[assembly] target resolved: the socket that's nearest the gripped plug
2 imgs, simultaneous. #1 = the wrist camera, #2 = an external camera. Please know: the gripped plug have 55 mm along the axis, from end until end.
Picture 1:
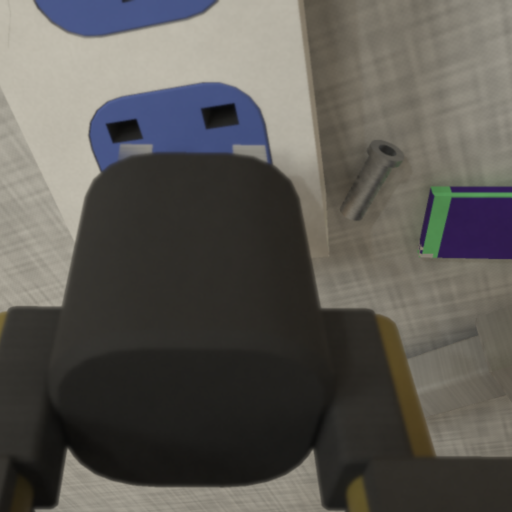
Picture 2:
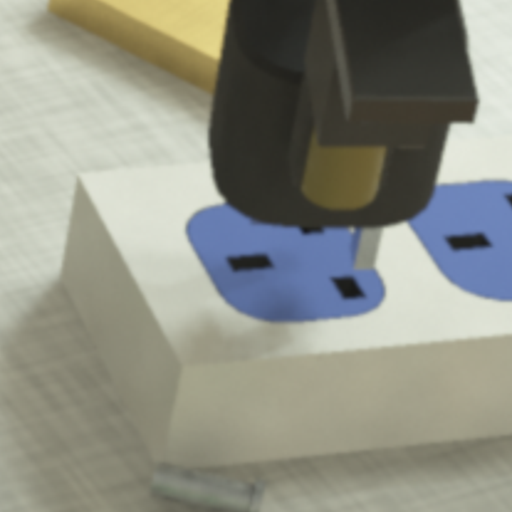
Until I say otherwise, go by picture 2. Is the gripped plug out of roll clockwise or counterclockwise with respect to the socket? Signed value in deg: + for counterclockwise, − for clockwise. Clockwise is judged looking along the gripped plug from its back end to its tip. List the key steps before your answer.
Across its tip, its midline runs from [249, 220] to [365, 221]
Matched to the socket, that would run from [252, 230] to [361, 211]
So it's rolled about 15° clockwise
So: -15

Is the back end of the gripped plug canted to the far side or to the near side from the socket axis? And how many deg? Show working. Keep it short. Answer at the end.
If it were straight, the gripped plug would be seen about 55° from end-on
It's seen about 47° from end-on
Its back end leans 55 - 47 = 8° to the near side, so its tip points to the far side
So: Near side, 8 degrees

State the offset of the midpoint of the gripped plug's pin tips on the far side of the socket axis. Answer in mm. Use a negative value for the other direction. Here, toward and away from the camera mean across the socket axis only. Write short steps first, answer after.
Picture 2: tip at [307, 221], socket at [284, 259]
Picture 1: tip at [192, 189], socket at [182, 160]
Let g be the gap along the axis, d the offset away from picture 2's camera, and s the offset to the right in picture 2
s ≈ 2.6 mm
In picture 2 it looks 8.5 mm out along the axis: 0.81 g + 0.58 d = 8.5
In picture 1 it looks 3.7 mm across the axis (right is positive): -1.0 d + 0.02 s = 3.7
Solving: g = 13.1 mm, d = -3.6 mm
So: -3.6

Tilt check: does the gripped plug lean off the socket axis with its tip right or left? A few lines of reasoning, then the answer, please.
Tip at [307, 221]
10 mm back along its center line: [314, 185]
If it were straight, that would be at [316, 180]
The difference has a component of 1.5 px left
At about 5.15 px/mm, that's 1.5 / 5.15 = 0.3 mm
Its back end leans asin(0.3 / 10) = 2° that way, so its tip points right
So: Right

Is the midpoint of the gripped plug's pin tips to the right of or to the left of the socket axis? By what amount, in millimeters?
Right, 2.6 mm

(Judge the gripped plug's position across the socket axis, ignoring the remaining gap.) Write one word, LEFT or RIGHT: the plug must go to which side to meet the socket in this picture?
LEFT
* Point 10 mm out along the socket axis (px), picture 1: [174, 185]
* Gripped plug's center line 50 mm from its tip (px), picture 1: [190, 398]
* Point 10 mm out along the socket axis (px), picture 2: [293, 220]
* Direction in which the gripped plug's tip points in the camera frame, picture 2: [0.05, 0.67, 0.74]
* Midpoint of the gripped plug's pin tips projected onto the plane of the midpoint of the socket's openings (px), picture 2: [294, 272]
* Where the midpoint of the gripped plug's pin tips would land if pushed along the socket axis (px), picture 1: [200, 156]
